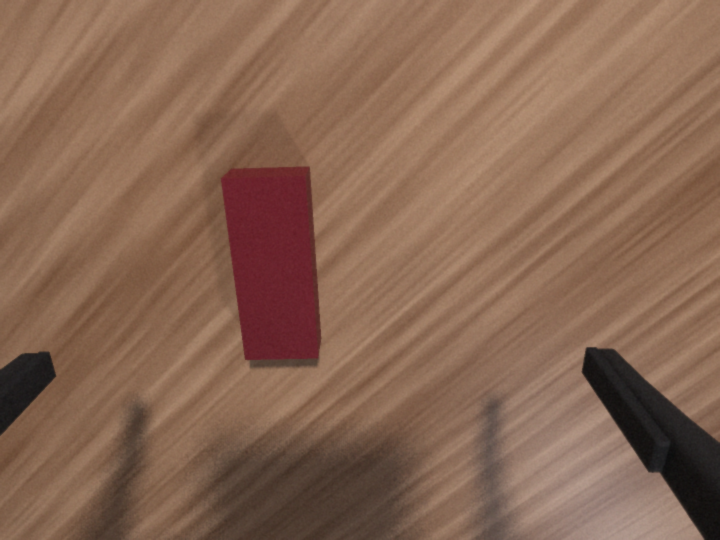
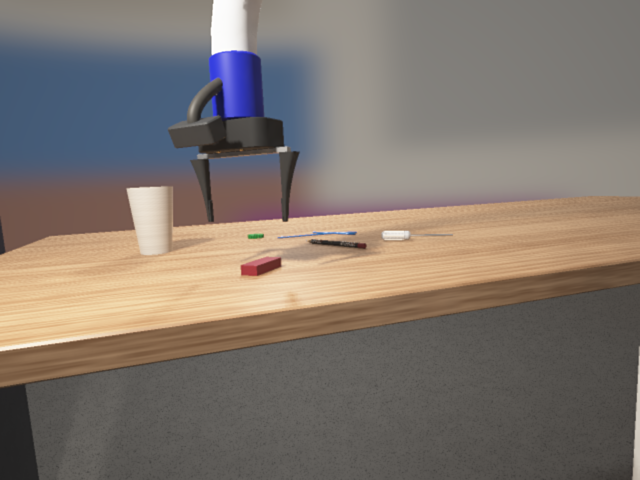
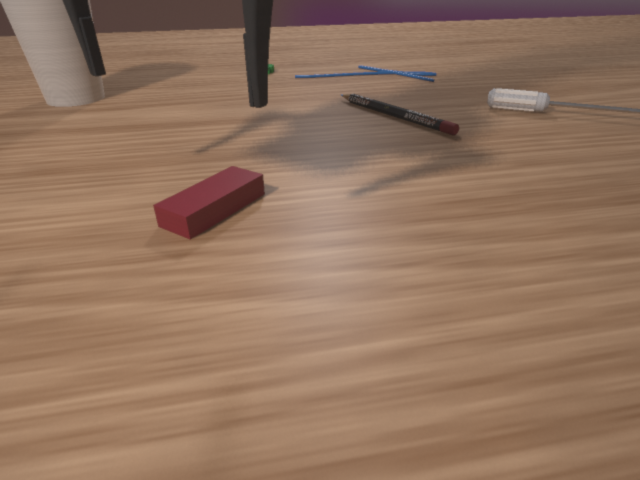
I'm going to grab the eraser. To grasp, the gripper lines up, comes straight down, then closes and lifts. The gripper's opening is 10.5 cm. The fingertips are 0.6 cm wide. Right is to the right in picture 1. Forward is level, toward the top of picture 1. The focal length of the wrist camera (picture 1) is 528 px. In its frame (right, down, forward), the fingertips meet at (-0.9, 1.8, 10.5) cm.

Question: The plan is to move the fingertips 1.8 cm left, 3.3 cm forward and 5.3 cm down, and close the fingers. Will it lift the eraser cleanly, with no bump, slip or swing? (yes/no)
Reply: no

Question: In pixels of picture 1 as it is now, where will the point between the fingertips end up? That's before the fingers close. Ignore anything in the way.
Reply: (261, 145)

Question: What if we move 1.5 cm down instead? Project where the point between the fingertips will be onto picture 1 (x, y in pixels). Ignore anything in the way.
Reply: (322, 325)

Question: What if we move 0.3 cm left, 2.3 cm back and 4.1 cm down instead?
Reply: (321, 353)
